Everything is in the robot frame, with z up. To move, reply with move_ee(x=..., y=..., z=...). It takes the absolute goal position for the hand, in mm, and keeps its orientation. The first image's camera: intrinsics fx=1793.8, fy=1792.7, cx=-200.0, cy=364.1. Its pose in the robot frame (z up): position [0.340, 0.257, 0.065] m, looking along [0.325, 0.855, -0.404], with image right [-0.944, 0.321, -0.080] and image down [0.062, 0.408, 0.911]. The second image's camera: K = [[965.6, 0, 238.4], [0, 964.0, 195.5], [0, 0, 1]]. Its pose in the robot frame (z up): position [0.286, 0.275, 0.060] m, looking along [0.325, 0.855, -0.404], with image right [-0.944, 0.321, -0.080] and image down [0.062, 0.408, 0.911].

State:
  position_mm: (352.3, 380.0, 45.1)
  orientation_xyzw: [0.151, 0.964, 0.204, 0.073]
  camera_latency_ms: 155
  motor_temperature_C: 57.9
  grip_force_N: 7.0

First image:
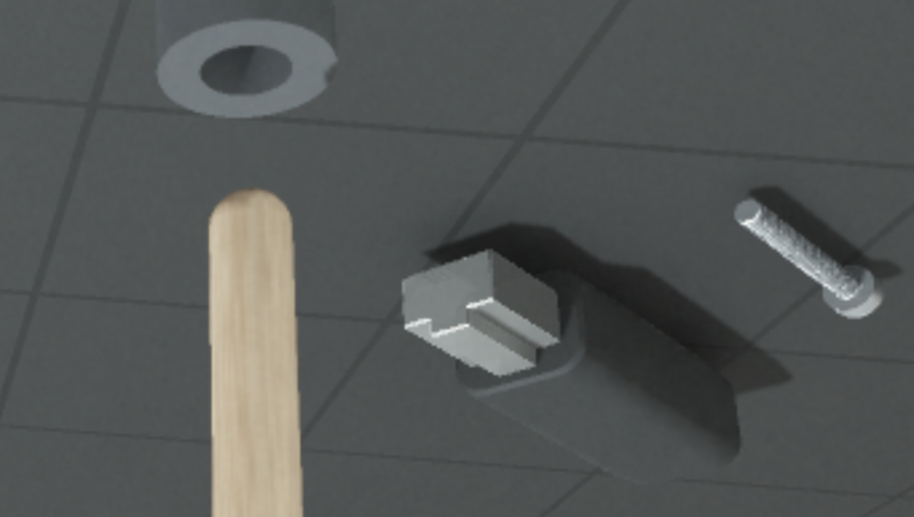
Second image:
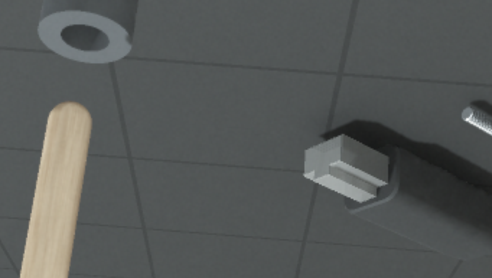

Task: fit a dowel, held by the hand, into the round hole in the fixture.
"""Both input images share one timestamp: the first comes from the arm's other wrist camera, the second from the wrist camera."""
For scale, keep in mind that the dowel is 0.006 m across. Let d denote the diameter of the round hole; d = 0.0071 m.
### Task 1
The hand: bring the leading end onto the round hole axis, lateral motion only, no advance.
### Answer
move_ee(x=352.4, y=380.3, z=45.1)

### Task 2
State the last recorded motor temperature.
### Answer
57.9 C
